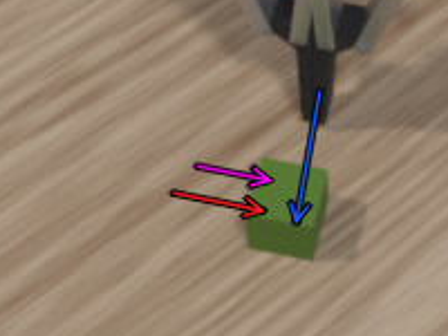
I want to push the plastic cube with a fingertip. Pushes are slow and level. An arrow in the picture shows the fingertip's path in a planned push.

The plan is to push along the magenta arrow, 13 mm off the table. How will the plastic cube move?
It slides, and turns clockwise by about 10° (seen from above).
